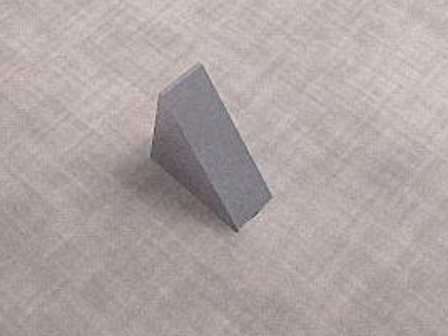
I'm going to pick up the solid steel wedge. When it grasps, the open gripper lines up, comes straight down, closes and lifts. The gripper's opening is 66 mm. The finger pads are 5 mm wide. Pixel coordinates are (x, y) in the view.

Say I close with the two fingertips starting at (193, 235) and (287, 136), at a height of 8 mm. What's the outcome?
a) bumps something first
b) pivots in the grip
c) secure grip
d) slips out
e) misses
c
